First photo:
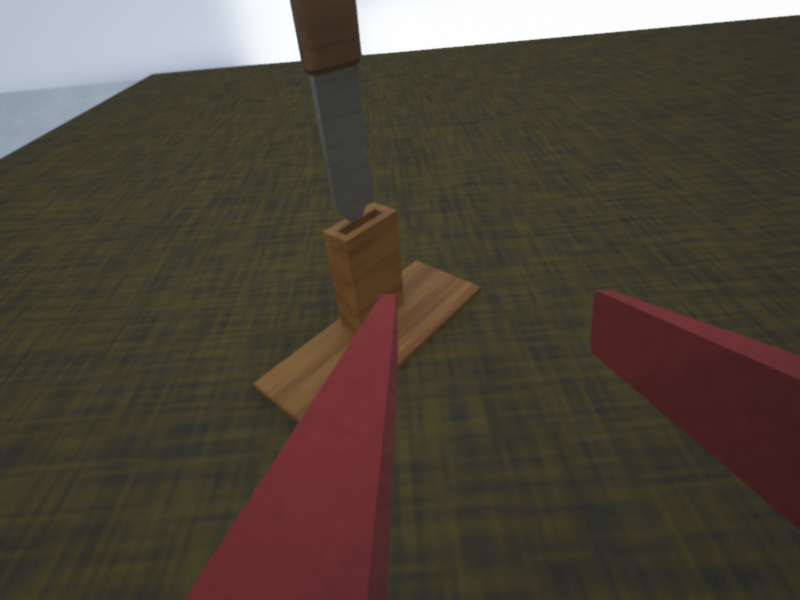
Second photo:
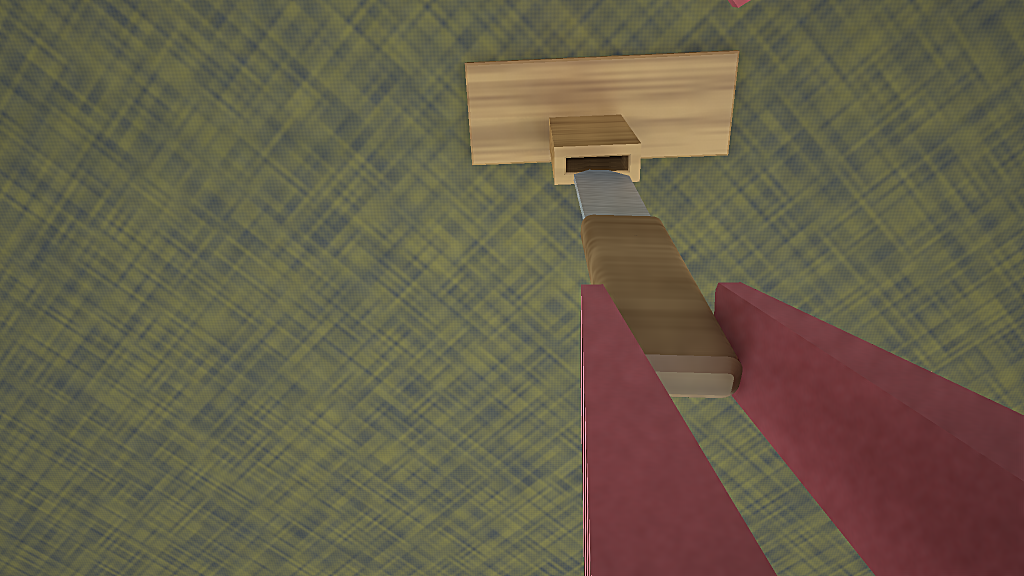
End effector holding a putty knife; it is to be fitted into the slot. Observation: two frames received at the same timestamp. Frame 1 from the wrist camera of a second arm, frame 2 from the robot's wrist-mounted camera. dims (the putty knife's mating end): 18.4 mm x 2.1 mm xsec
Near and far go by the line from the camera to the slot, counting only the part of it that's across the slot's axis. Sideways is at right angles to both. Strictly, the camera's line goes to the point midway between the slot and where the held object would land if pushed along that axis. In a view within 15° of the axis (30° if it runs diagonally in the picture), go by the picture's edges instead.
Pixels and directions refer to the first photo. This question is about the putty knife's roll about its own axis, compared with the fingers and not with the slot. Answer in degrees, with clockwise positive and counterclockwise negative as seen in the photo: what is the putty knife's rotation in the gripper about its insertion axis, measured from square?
+3°

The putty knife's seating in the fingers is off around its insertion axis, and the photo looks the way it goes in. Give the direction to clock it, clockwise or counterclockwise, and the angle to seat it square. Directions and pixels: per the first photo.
counterclockwise, 3°

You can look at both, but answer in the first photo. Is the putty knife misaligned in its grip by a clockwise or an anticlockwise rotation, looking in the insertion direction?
Clockwise

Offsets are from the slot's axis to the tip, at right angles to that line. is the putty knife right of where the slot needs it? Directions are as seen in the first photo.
no

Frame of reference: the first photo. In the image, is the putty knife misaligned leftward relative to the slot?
Yes

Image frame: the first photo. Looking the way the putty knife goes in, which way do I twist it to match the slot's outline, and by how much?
Counterclockwise, 4°

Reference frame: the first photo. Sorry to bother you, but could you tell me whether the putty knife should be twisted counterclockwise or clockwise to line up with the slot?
Counterclockwise

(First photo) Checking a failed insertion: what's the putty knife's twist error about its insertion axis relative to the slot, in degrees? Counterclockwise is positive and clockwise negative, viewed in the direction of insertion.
-4°

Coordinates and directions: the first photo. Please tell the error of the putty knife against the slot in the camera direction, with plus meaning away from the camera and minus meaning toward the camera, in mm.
+1 mm

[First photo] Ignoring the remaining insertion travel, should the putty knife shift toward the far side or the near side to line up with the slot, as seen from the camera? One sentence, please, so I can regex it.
It should shift toward the near side.

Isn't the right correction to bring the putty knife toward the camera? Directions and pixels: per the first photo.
Yes
